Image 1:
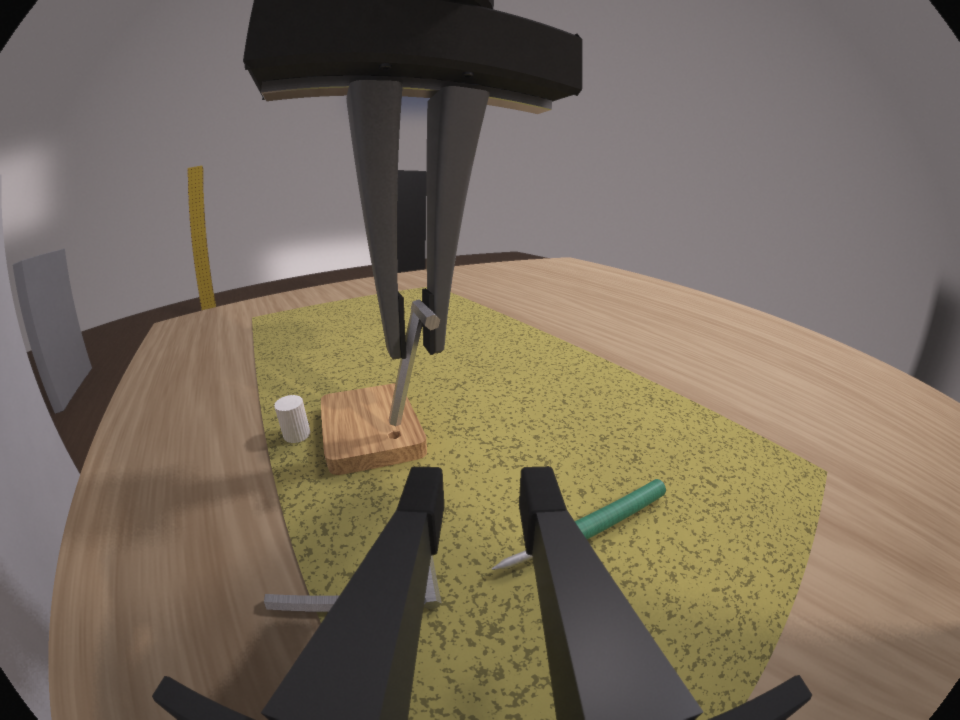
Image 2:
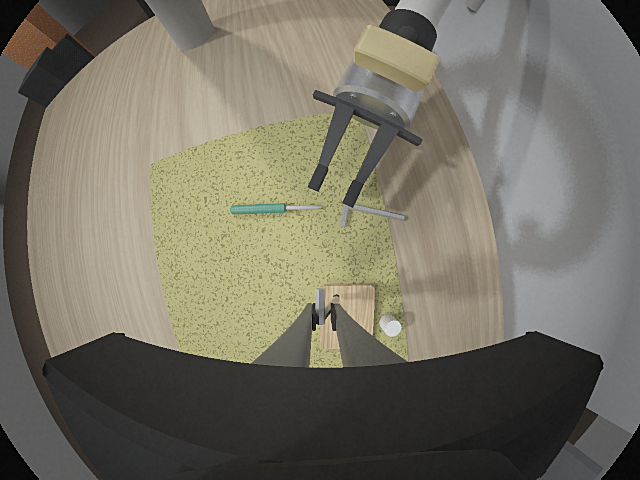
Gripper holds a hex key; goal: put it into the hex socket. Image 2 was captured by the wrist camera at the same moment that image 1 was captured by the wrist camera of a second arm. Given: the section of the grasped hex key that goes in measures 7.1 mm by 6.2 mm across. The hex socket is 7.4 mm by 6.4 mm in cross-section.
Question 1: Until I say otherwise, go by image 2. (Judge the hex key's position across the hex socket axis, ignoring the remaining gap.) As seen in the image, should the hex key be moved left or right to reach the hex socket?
Right
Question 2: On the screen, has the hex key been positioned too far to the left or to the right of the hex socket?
It has been positioned too far to the left.
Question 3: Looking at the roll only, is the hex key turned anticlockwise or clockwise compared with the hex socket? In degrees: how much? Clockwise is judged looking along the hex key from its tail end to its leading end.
Can't tell exactly from this view: probably between 21 degrees clockwise and 9 degrees anticlockwise. A closer look or another angle would help.
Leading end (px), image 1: (394, 423)
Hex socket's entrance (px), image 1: (394, 434)
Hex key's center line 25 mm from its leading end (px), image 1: (402, 382)
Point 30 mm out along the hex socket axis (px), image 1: (389, 387)
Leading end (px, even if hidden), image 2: (336, 299)
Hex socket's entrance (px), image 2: (336, 297)
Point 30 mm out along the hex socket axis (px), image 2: (339, 305)
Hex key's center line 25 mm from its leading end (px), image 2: (331, 305)
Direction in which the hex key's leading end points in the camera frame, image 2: [0.25, 0.02, 0.97]
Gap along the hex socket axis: 7 mm
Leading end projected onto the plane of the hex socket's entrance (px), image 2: (335, 297)
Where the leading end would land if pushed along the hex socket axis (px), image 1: (395, 434)
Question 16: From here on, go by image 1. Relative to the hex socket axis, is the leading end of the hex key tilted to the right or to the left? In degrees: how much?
15 degrees left
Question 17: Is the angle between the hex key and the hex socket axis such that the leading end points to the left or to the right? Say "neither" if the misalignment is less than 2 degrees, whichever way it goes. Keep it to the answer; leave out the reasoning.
Left
